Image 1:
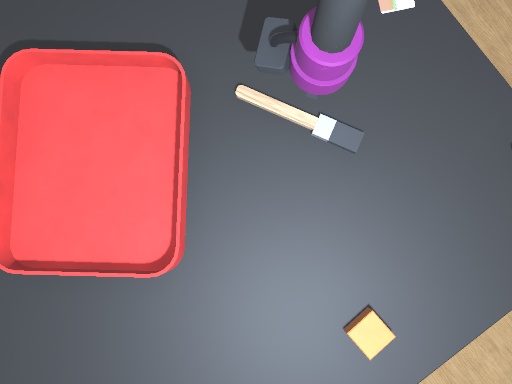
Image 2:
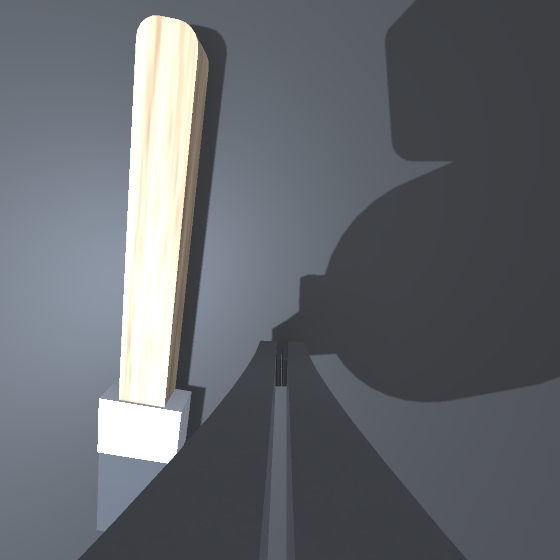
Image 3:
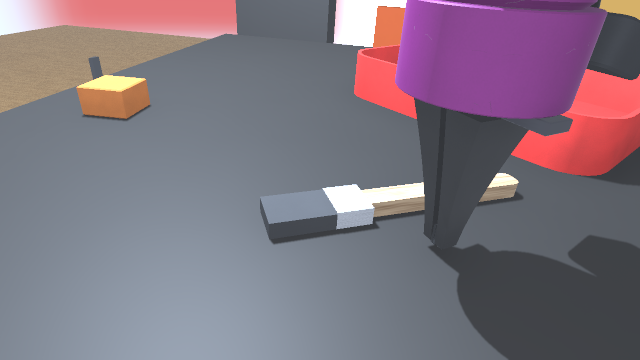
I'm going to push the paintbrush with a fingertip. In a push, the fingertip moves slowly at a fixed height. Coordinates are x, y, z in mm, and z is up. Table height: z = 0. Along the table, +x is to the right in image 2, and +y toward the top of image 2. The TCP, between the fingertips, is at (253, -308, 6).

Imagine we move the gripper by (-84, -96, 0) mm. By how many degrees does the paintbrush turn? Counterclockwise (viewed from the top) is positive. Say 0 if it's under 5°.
-15

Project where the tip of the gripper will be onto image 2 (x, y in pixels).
(105, 532)

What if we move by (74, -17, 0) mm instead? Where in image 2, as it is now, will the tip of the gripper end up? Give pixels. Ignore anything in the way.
(466, 393)

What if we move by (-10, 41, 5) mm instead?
(253, 251)

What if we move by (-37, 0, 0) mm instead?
(188, 352)
